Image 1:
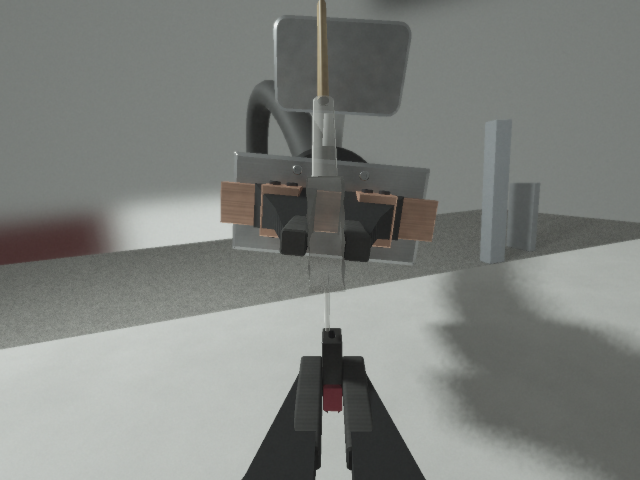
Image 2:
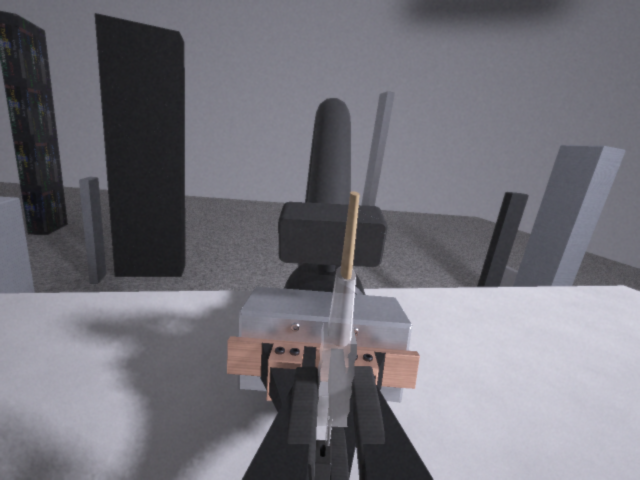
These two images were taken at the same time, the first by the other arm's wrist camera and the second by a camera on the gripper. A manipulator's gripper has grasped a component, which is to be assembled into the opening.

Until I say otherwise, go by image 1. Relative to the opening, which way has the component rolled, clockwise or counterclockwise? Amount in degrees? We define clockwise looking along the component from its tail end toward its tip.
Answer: 2 deg counterclockwise
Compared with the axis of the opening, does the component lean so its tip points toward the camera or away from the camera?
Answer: toward
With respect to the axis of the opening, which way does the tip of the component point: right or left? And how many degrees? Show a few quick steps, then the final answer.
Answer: Tip at (327, 328)
50 mm back along its center line: (324, 148)
If it were straight, that would be at (324, 147)
The difference has a component of 0.2 px left
At about 3.89 px/mm, that's 0.2 / 3.89 = 0.1 mm
Its tail end leans asin(0.1 / 50) = 0° that way
Final answer: 0 deg
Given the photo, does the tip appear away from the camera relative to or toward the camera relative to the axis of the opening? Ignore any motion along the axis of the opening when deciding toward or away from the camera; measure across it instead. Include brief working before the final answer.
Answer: Image 1: tip at (327, 328), opening at (331, 334)
Image 2: tip at (327, 440), opening at (322, 450)
Let g be the gap along the axis, d the offset away from image 1's camera, and s the offset to the right in image 1
s ≈ -1.3 mm
In image 1 it looks 1.6 mm out along the axis: 0.87 g + 0.5 d = 1.6
In image 2 it looks 2.9 mm out along the axis: 0.63 g - 0.77 d - 0.06 s = 2.9
Solving: g = 2.7 mm, d = -1.5 mm
Final answer: toward
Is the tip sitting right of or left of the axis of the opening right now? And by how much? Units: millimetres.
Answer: 1.3 mm left
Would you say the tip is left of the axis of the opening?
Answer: yes
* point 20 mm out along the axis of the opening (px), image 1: (331, 269)
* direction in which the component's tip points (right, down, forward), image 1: [0.02, 0.99, 0.17]
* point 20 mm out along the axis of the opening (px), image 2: (327, 402)
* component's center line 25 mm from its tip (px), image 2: (333, 381)
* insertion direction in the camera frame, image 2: [-0.07, 0.96, 0.28]
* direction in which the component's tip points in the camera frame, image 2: [-0.07, 0.94, 0.32]
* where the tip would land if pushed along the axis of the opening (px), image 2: (326, 446)
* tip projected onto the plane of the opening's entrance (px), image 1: (327, 336)
